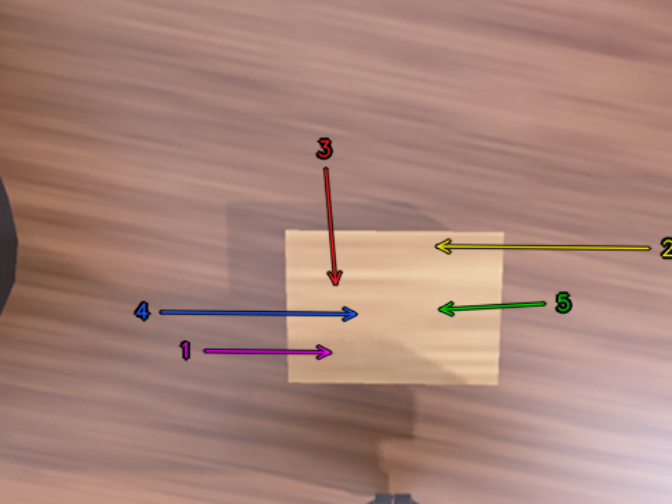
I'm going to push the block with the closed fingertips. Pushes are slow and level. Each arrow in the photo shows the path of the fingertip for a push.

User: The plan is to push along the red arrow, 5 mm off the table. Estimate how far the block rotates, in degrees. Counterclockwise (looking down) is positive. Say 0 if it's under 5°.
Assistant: 13

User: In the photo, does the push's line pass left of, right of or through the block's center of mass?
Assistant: Left of it

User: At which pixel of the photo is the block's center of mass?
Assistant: (393, 309)

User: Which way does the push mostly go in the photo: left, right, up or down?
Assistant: down
